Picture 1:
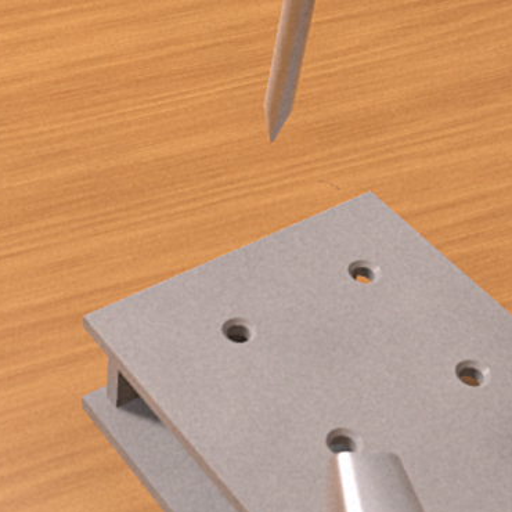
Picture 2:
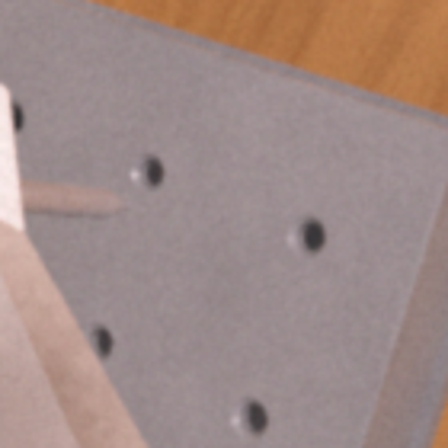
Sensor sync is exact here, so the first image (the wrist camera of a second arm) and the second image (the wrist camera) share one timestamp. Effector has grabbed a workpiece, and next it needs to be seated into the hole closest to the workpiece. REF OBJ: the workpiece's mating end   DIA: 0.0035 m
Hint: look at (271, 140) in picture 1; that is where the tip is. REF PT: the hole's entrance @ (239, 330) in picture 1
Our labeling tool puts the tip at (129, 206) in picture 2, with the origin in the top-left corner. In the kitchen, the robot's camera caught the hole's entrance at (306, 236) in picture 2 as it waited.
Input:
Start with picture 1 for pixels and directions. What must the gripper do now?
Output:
Swing the workpiece's rear end 3.1° away from the camera, pivoting on its tip. Move the workpiece 3.6 mm away from the camera. Then slide it straight in.
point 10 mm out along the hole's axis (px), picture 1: (247, 283)
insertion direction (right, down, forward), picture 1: [-0.05, 0.62, 0.78]
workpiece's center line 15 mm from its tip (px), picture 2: (45, 198)
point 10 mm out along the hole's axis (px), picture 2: (268, 236)
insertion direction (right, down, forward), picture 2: [0.68, 0.08, 0.73]
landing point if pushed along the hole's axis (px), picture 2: (294, 211)
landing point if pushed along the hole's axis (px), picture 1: (236, 347)
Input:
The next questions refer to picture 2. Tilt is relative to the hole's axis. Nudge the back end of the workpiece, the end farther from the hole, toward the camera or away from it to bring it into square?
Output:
Toward the camera
